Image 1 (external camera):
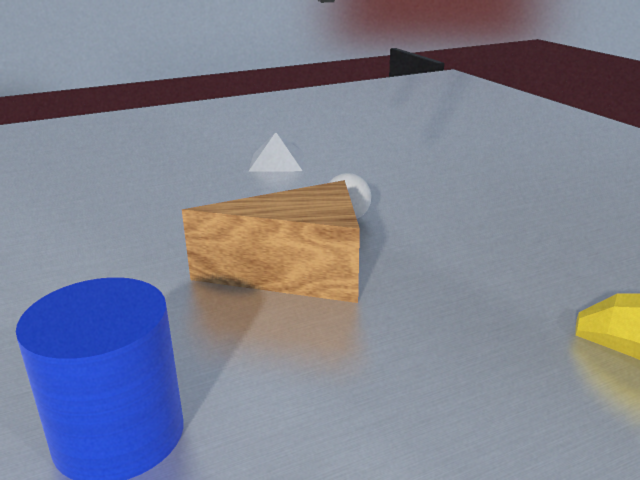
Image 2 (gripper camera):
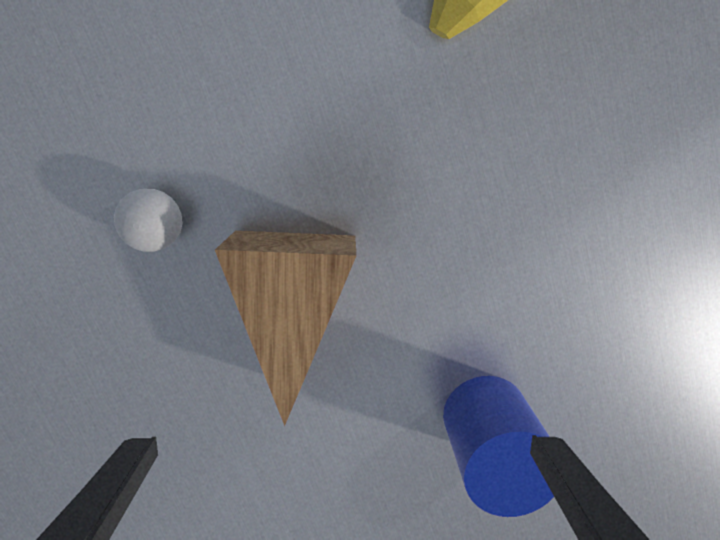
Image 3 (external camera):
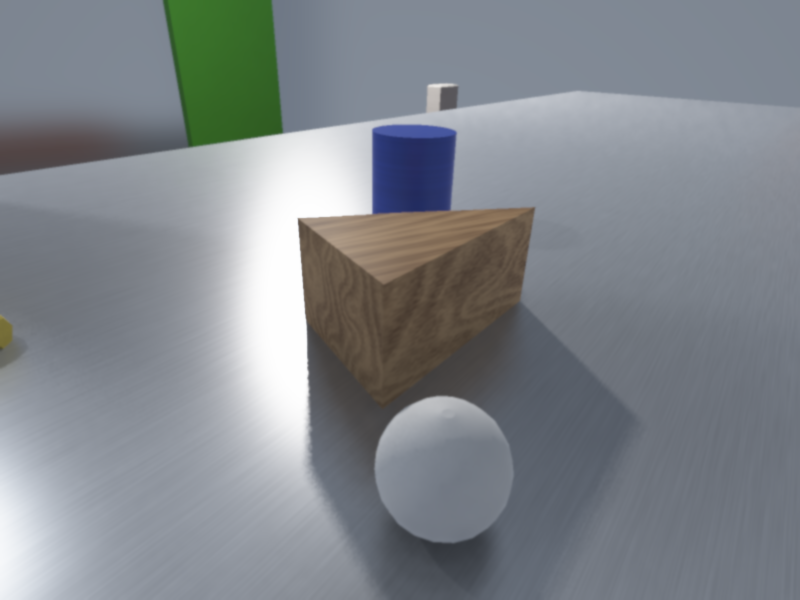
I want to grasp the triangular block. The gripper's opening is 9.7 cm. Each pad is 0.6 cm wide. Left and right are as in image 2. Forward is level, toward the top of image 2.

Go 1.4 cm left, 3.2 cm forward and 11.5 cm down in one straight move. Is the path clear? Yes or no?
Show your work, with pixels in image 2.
Path of the gripper's tip: [345, 444] to [316, 233]
Height above the table: 15.7 cm to 4.2 cm
Nothing is in the way.
Answer: Yes
